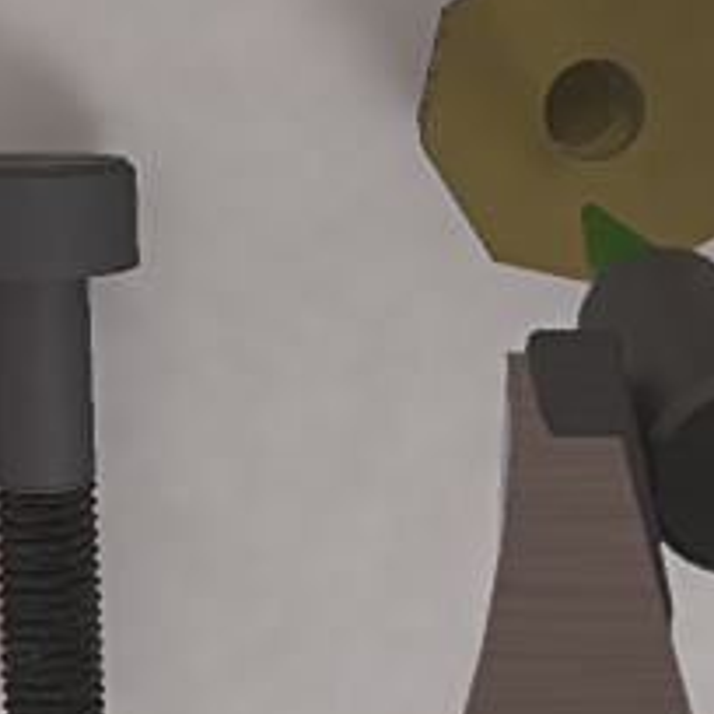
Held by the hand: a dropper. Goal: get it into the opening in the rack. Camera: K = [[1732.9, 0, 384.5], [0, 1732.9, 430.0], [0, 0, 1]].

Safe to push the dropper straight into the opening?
Not yet. Tilt the dropper's tail end 6 degrees toward the top of the picture, pivoting on its tip. Move the dropper 0.8 mm to the right and 11.5 mm toward the top of the picture. Then guide it straight in.
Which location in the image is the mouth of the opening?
[594, 110]
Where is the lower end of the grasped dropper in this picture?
[590, 212]
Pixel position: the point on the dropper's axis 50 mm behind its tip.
[659, 327]
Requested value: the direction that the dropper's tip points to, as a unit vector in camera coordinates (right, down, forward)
[-0.01, -0.33, 0.95]
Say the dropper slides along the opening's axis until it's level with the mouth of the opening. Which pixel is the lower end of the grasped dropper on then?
[585, 206]
